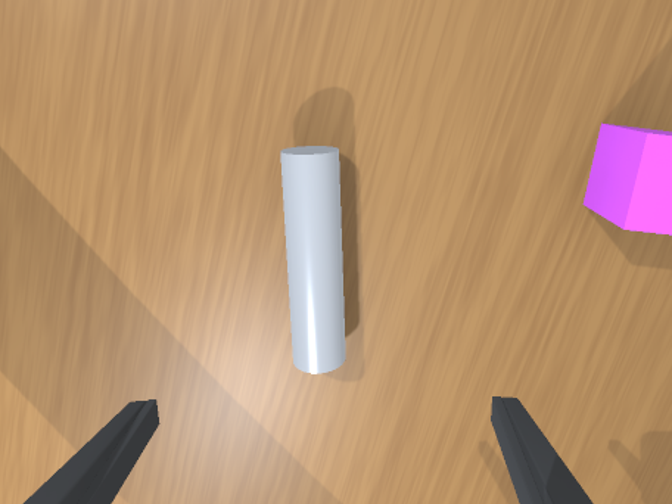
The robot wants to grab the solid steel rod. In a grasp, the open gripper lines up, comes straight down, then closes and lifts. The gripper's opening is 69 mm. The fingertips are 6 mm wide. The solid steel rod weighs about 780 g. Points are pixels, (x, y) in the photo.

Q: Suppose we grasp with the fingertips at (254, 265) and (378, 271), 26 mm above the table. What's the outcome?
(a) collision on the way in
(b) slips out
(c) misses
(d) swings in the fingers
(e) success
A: b
